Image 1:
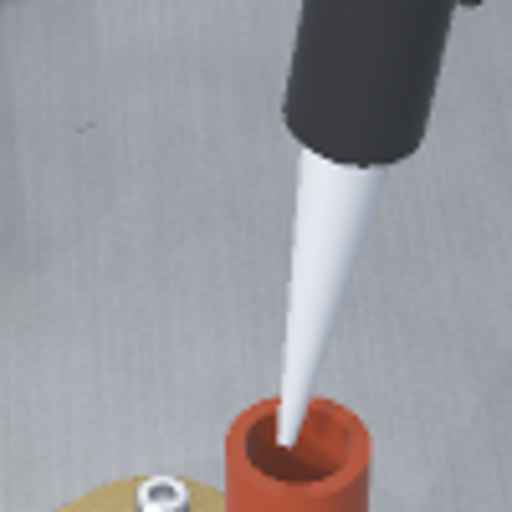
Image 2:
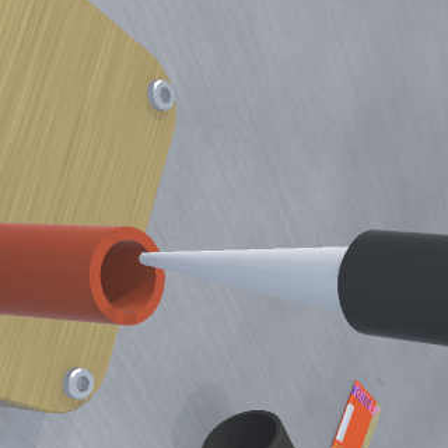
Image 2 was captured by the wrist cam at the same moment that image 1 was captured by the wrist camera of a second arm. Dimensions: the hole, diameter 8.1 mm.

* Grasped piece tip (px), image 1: [286, 440]
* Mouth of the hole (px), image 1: [298, 445]
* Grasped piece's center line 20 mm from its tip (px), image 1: [327, 244]
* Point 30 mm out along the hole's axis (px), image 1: [305, 133]
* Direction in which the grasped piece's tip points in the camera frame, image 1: [-0.22, 0.66, 0.72]
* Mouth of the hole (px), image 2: [129, 276]
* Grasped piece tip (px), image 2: [144, 258]
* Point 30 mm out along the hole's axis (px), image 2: [361, 290]
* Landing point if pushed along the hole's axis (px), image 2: [128, 257]
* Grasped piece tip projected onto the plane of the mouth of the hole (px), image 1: [286, 462]

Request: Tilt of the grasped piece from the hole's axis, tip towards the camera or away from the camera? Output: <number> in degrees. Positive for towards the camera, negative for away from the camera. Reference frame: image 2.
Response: -7.4

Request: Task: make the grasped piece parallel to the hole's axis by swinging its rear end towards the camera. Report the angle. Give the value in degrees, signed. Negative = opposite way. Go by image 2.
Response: -7.4

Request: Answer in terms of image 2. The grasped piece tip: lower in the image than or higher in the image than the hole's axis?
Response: Higher

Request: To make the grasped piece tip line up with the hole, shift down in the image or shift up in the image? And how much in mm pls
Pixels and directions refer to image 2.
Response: 2.0 mm down

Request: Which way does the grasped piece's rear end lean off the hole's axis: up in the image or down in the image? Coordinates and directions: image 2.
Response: Down

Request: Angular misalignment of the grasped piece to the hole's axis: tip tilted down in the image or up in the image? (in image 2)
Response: Up
